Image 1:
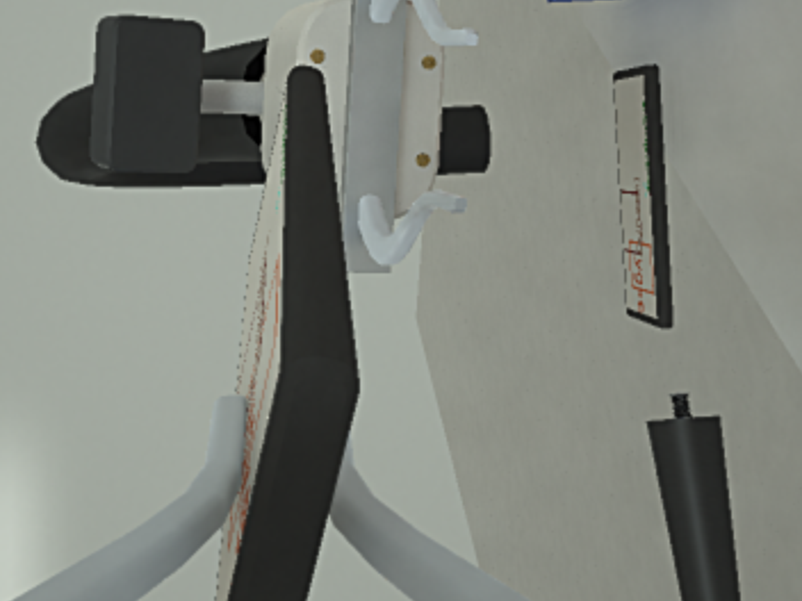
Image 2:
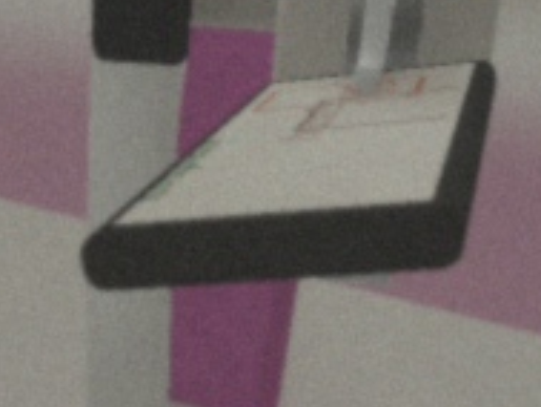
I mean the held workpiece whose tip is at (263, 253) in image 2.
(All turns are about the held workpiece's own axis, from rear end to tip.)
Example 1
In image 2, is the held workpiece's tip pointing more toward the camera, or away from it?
Toward
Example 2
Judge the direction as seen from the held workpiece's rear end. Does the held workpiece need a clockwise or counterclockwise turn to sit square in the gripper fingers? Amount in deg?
11 deg counterclockwise
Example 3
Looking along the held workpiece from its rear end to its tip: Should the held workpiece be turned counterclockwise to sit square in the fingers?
Yes
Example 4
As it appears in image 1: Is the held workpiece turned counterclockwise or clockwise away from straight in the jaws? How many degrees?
11 deg clockwise
